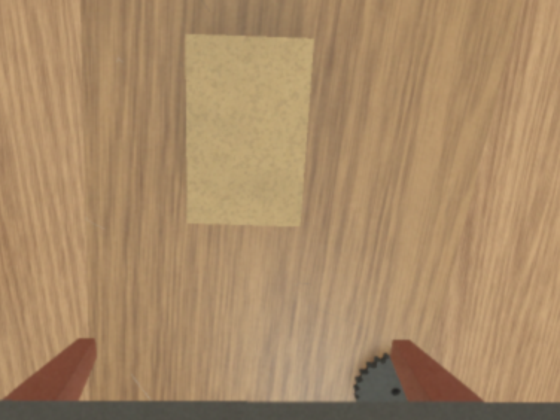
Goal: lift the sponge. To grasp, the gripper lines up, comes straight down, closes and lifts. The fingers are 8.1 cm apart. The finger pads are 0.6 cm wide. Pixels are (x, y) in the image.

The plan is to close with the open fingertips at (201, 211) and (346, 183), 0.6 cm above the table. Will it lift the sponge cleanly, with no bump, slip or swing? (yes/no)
no
